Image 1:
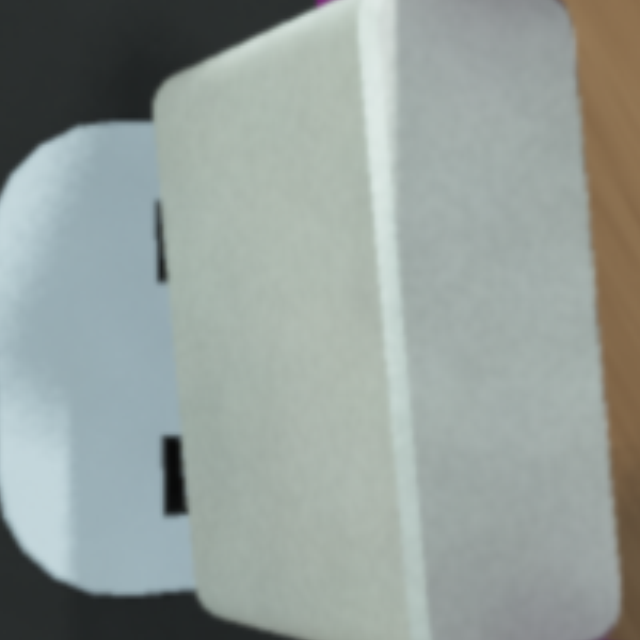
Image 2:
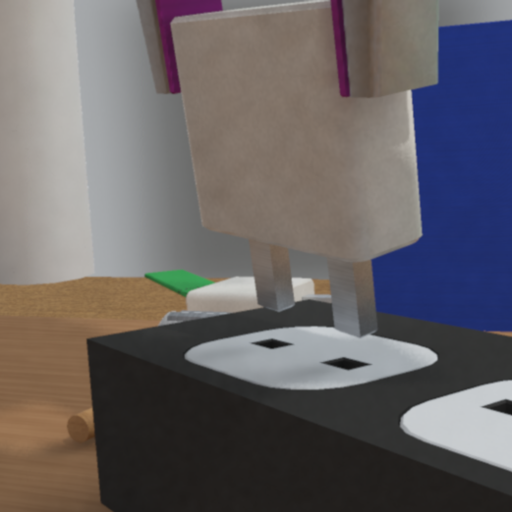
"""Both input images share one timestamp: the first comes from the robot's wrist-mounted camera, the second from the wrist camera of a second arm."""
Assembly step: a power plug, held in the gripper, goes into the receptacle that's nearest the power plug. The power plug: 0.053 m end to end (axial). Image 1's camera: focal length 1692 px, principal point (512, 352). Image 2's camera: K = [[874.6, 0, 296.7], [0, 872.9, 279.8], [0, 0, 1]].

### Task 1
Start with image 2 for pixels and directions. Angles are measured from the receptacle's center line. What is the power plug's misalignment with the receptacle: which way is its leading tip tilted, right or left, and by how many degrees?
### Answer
Right, 4 degrees
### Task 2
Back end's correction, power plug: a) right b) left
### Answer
a
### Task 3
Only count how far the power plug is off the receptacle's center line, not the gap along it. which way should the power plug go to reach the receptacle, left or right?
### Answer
left
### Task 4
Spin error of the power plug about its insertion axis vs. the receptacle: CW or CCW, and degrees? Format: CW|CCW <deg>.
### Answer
CCW 2
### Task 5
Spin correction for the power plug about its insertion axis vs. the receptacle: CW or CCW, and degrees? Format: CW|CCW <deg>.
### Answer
CW 2
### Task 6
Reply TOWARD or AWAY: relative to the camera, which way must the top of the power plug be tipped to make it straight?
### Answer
AWAY
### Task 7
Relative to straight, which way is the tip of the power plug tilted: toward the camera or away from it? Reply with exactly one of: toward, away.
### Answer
away
